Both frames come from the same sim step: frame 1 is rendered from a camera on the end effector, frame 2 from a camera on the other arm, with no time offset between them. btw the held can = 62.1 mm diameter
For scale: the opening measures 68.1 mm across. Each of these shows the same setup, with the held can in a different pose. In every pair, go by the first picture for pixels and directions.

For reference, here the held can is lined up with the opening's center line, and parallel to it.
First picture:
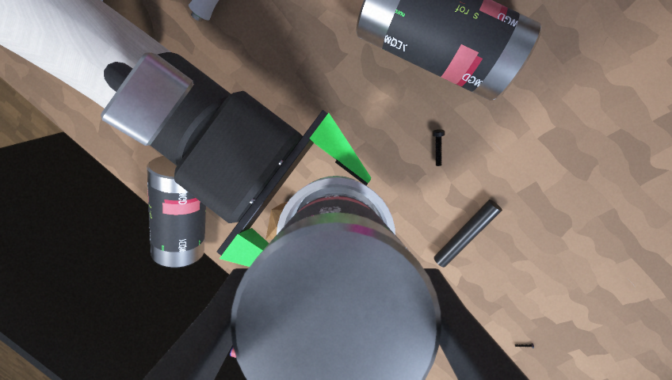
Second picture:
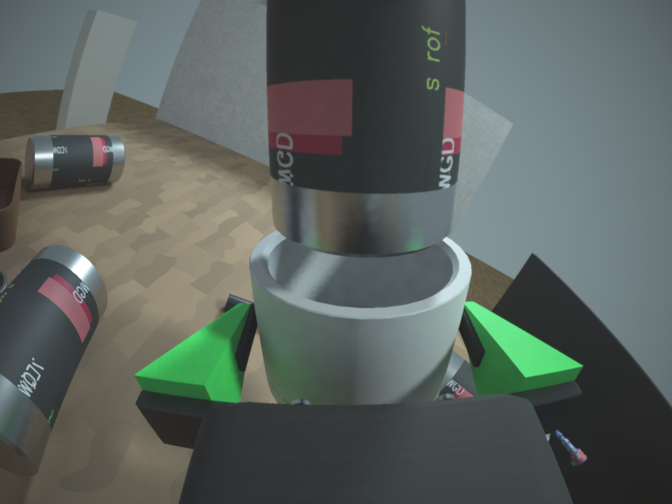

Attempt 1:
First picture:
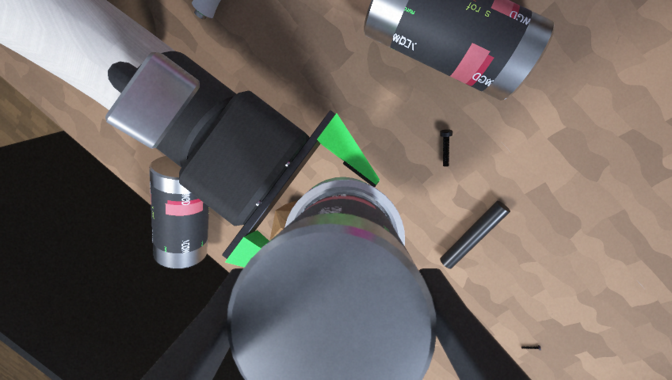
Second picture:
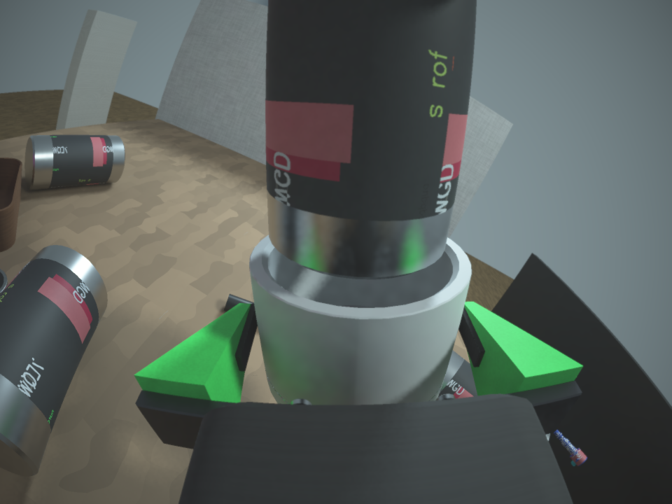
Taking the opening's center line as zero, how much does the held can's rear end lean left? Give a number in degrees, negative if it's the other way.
4
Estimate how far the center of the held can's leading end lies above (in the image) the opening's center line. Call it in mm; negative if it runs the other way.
1.9
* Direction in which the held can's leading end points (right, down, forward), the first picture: [0.06, -0.07, 1.00]

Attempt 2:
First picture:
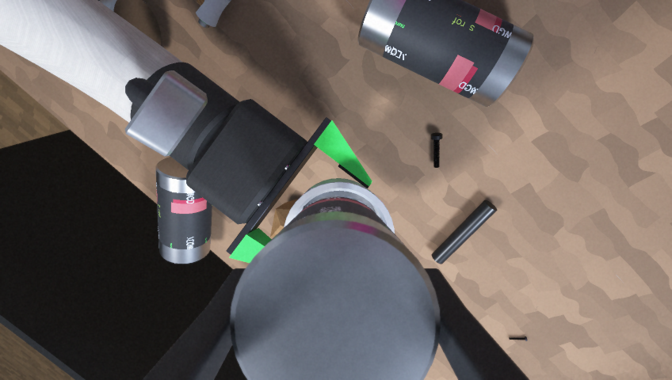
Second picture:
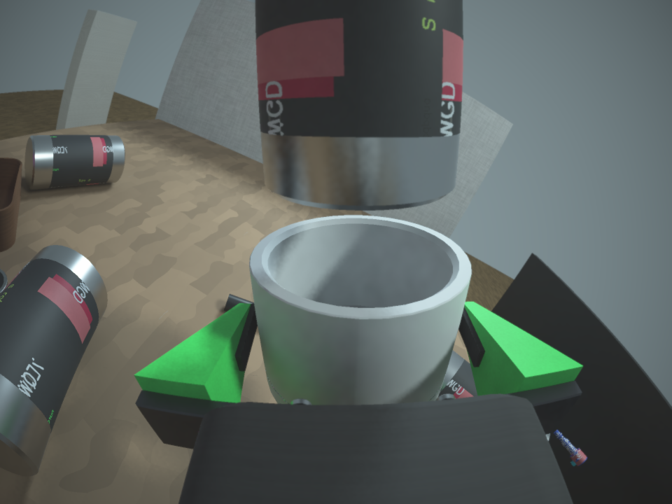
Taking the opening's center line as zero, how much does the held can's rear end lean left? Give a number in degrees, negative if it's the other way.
1
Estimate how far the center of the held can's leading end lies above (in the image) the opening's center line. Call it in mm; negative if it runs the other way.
2.5
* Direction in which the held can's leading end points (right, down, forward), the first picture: [0.01, -0.05, 1.00]

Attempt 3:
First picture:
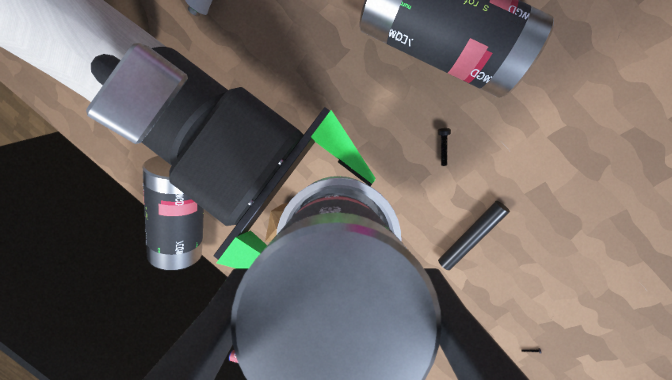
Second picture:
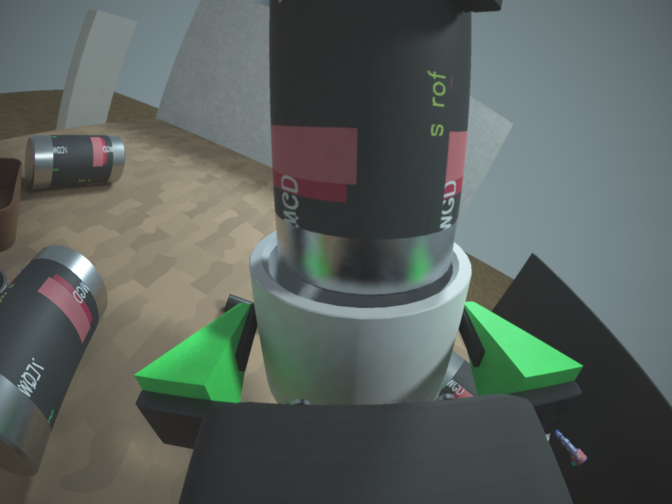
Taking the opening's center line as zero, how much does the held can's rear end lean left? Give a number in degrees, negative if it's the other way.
0
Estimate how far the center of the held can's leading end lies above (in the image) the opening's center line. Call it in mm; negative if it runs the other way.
0.0
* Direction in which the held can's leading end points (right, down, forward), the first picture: [0.00, -0.06, 1.00]

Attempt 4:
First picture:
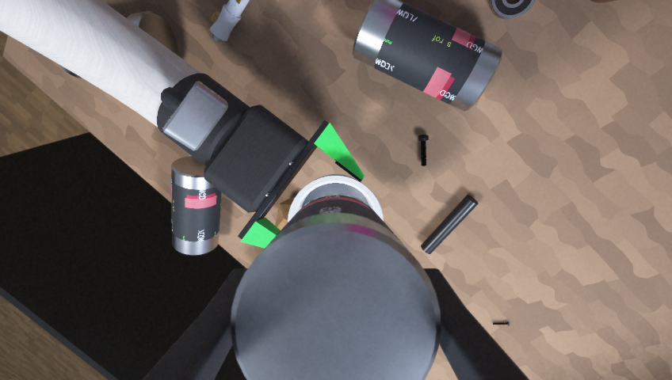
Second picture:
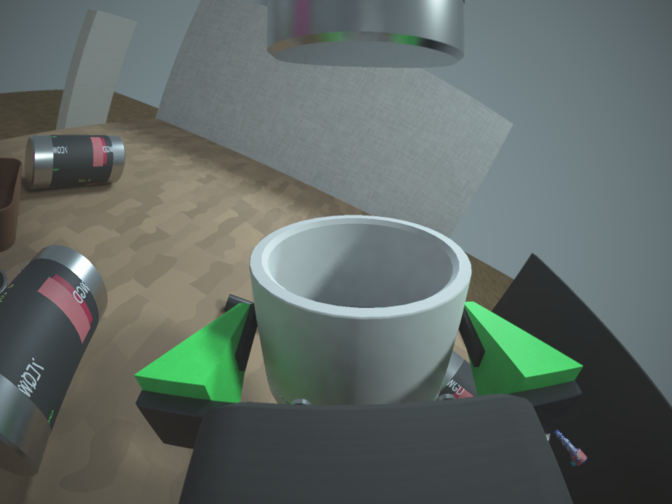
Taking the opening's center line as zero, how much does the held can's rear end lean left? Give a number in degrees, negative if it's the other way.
0
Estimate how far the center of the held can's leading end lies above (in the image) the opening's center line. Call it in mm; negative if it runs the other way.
-0.5
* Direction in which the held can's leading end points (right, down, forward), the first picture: [0.00, -0.06, 1.00]

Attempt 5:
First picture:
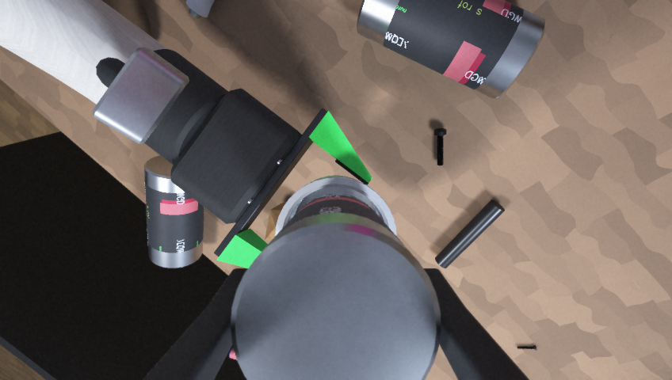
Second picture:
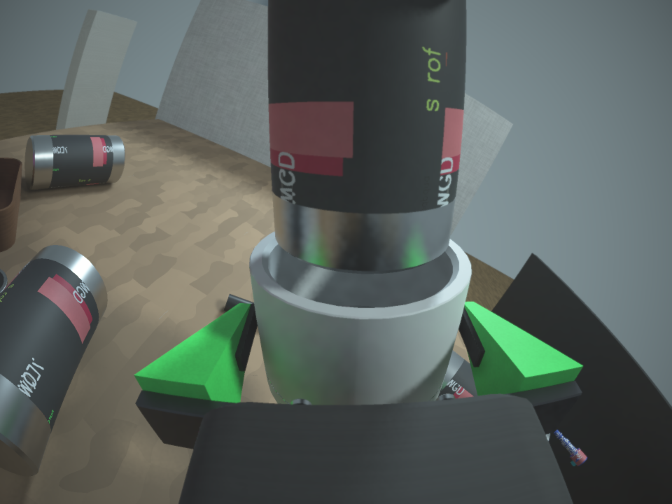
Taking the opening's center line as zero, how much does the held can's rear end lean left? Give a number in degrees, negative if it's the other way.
0
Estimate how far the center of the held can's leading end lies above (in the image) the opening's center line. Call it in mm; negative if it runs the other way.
-0.5
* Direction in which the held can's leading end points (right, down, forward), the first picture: [0.00, -0.06, 1.00]
